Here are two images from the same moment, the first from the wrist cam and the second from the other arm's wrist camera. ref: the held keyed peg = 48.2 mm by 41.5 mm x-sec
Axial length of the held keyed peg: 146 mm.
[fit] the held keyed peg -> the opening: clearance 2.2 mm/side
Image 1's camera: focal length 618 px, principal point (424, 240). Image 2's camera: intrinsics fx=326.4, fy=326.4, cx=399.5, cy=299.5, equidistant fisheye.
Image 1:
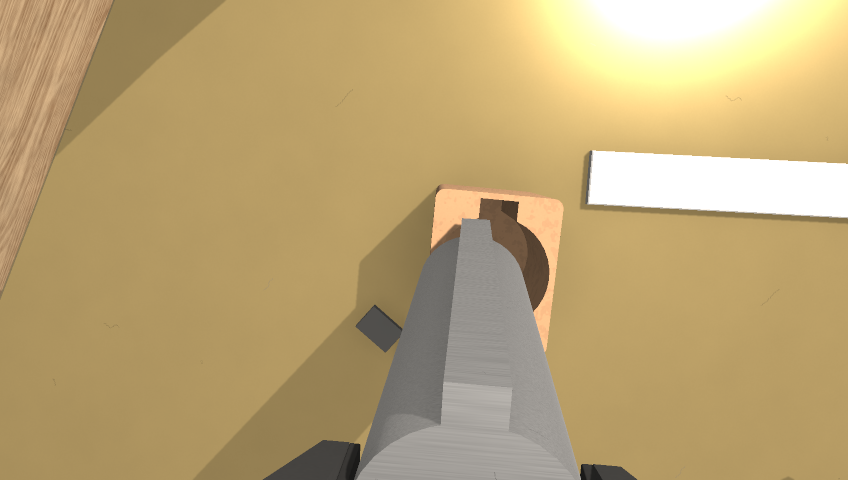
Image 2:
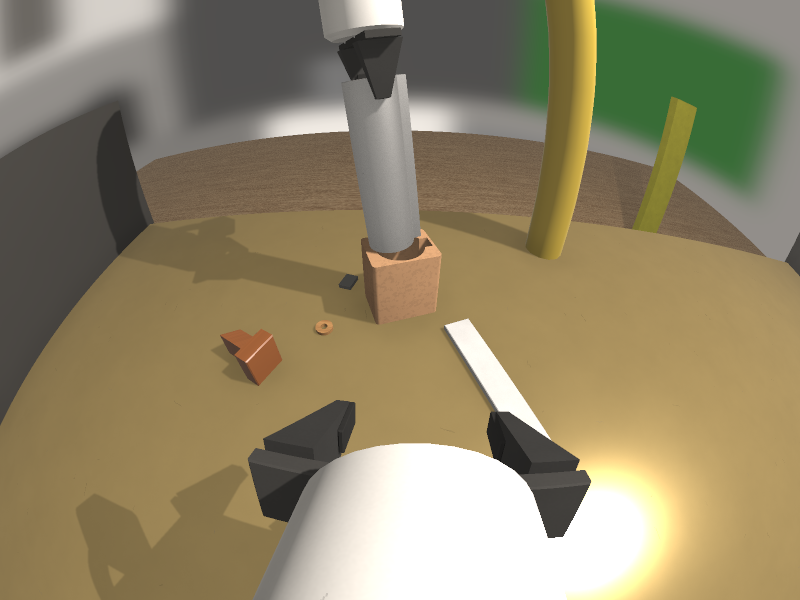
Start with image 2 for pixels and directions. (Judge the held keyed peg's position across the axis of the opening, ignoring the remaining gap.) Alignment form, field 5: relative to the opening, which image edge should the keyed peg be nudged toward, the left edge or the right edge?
Right edge

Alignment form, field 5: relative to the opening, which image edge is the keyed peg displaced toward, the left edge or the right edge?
Left edge

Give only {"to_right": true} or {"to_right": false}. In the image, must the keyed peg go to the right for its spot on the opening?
{"to_right": true}

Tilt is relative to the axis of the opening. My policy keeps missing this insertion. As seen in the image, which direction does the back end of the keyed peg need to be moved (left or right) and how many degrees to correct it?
Right, 6 degrees

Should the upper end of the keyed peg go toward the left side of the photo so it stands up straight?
No

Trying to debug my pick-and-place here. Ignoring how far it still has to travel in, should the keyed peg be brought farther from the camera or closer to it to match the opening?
Closer

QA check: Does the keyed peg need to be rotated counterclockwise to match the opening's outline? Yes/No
No

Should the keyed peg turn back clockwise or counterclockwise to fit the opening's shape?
clockwise

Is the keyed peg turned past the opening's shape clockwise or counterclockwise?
counterclockwise
